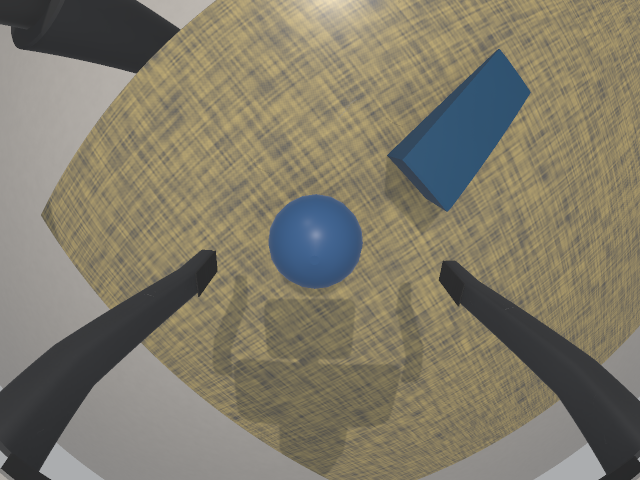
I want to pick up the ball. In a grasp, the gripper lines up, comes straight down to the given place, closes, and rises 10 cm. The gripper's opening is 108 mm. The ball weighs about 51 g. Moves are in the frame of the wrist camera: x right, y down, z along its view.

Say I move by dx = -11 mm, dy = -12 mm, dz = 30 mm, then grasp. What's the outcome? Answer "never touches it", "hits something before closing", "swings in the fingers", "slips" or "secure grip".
secure grip

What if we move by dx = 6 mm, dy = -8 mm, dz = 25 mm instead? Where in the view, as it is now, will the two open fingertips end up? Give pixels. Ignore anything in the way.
[242, 243] and [433, 252]

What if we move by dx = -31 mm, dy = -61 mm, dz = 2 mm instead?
[167, 143] and [376, 145]
